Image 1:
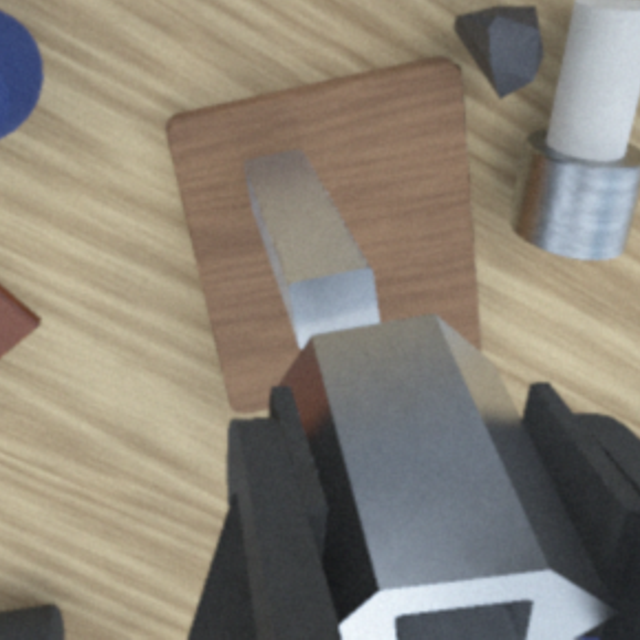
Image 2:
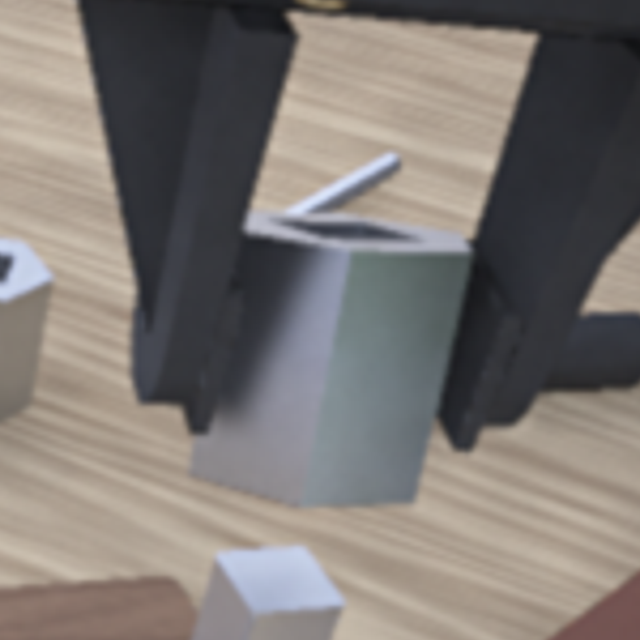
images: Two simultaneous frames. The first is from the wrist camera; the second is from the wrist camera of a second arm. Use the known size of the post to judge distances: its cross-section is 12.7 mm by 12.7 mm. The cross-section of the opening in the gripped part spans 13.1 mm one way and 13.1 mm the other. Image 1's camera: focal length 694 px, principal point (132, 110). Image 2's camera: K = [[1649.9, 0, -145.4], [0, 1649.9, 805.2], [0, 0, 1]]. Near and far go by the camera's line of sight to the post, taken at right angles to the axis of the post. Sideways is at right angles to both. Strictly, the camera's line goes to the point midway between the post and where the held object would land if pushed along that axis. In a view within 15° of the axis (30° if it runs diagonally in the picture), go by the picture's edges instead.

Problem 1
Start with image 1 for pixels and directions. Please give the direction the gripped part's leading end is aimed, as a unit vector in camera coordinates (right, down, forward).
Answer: [-0.02, -0.59, 0.81]
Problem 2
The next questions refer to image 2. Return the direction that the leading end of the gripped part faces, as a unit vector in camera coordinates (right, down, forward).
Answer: [-0.07, 0.88, 0.46]
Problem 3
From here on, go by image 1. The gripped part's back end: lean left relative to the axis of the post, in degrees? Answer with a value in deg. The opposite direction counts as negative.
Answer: 6
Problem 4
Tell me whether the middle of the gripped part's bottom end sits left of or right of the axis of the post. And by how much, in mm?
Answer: 1.2 mm right
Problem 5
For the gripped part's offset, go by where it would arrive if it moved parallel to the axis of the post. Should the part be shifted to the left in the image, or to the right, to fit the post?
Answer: It should be shifted to the left.
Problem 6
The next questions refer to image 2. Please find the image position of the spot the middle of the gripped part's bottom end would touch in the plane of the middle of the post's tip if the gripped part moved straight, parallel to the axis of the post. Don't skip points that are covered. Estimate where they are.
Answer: (267, 576)
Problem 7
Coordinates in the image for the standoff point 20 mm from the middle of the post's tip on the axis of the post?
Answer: (324, 438)
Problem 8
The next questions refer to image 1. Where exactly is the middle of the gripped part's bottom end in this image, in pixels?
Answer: (377, 380)
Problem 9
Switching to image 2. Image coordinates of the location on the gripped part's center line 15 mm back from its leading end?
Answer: (324, 347)
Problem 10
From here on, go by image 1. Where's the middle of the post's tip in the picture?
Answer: (335, 309)
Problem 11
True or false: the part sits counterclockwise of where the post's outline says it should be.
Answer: True.
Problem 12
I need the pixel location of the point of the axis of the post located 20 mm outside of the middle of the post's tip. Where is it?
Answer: (379, 408)
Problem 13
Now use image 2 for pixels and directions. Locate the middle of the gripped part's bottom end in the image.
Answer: (299, 474)
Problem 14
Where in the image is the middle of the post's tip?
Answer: (279, 578)
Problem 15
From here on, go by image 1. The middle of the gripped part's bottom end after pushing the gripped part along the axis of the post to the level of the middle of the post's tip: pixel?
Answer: (344, 311)
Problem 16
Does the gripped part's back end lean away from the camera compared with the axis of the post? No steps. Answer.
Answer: Yes
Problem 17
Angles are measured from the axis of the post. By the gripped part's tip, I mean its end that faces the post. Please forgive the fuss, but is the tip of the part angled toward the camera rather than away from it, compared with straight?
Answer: Yes
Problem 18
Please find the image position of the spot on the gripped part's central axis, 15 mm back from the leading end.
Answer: (417, 497)
